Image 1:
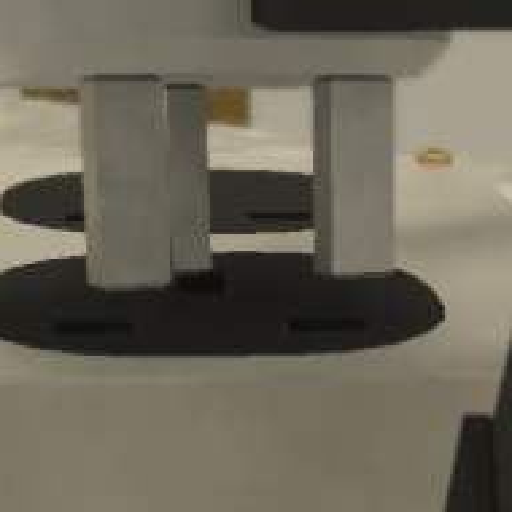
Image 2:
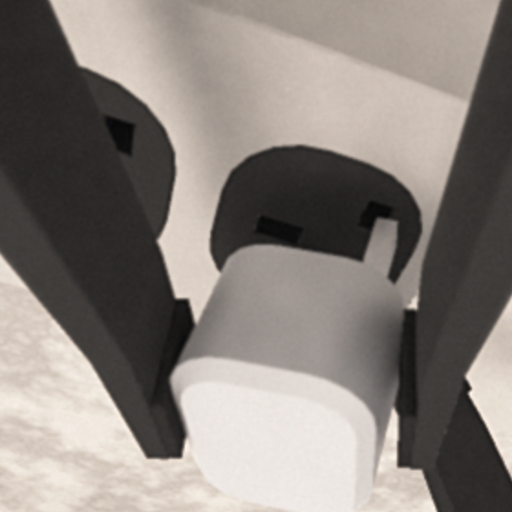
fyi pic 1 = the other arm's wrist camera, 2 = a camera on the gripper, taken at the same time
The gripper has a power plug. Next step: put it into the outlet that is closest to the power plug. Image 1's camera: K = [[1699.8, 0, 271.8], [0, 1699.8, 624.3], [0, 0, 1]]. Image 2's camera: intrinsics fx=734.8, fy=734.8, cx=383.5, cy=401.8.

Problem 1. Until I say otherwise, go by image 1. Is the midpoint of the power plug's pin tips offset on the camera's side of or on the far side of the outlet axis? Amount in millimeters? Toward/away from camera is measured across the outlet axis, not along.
6 mm to the camera's side
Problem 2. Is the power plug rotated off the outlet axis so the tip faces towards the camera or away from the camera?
Towards
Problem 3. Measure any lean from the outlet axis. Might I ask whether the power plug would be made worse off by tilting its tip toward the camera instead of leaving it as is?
Yes
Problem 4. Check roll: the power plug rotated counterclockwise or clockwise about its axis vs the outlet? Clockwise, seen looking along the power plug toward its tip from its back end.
Counterclockwise
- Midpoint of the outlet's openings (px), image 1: [206, 298]
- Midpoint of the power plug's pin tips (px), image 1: [205, 277]
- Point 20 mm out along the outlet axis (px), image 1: [205, 88]
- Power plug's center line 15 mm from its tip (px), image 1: [200, 112]
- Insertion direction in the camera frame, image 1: [-0.01, 0.91, 0.42]
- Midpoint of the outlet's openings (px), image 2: [313, 241]
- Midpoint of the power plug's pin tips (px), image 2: [340, 263]
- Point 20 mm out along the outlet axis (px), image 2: [305, 315]
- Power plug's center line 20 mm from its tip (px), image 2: [315, 334]
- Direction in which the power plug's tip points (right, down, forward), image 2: [0.20, -0.79, 0.58]
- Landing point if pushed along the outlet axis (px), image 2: [341, 251]
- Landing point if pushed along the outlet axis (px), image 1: [206, 314]
